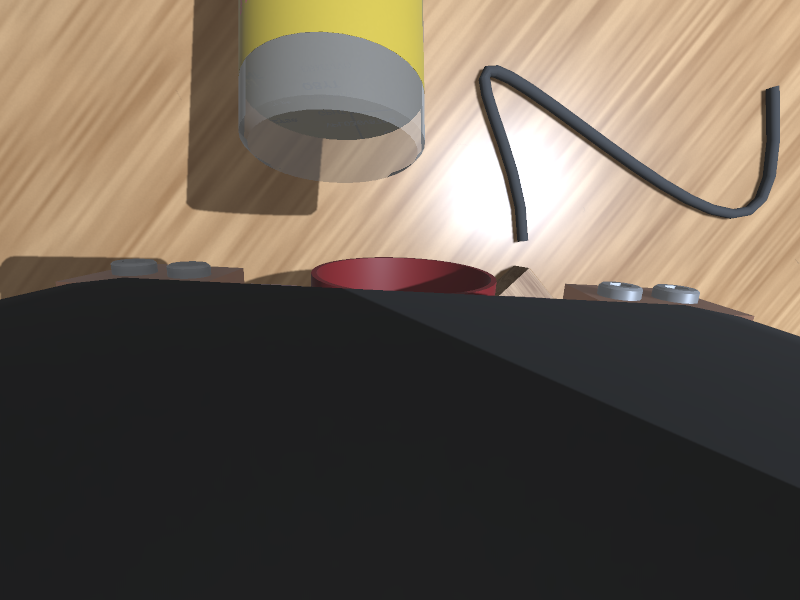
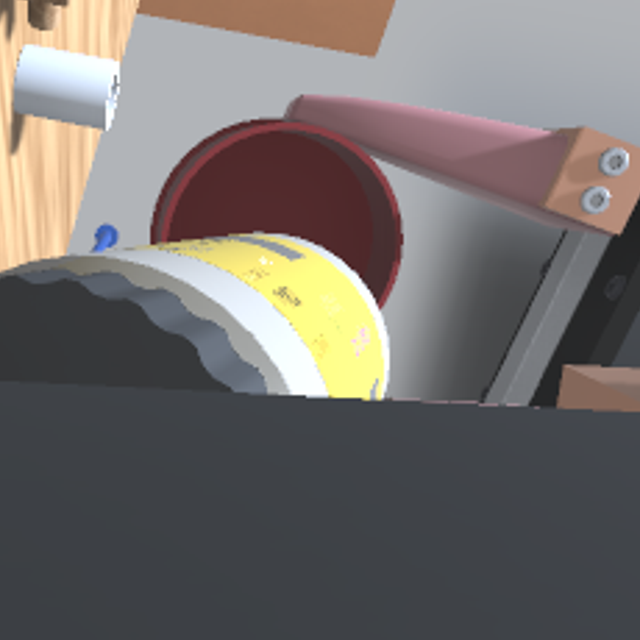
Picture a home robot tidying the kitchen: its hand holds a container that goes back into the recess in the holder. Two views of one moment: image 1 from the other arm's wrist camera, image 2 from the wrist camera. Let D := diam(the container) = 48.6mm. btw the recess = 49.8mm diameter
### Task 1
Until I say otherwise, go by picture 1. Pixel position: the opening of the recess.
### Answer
(403, 272)

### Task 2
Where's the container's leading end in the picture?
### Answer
(335, 154)

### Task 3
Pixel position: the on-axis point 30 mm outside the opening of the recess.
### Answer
(408, 163)

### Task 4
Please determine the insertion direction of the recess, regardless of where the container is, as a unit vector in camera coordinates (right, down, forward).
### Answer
[-0.04, 0.96, 0.27]

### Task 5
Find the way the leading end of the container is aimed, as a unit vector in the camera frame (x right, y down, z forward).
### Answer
[0.01, 1.00, -0.04]

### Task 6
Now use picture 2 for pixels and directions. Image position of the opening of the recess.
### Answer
(281, 248)

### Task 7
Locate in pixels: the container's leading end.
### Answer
(260, 359)

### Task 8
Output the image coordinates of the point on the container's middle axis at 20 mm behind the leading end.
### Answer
(239, 374)

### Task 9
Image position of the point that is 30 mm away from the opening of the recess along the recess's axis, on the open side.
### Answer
(304, 263)

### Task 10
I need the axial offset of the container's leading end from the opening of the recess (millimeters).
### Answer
31.5

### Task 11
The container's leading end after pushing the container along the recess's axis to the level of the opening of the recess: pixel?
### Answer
(242, 332)

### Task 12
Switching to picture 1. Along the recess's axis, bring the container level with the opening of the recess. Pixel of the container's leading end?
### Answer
(336, 268)

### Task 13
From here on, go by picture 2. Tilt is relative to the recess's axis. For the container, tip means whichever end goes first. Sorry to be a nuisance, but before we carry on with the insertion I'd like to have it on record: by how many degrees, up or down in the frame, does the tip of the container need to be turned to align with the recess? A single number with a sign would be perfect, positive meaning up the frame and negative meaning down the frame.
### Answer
+3°

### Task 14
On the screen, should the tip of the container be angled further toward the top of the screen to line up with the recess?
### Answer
Yes

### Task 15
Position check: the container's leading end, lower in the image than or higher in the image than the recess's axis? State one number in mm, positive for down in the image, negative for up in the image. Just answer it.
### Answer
18.5

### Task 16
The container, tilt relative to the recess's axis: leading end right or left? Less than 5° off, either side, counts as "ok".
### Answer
right

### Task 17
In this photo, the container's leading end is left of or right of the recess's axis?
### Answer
left

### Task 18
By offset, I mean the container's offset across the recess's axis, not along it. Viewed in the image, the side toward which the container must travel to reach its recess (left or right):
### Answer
Right
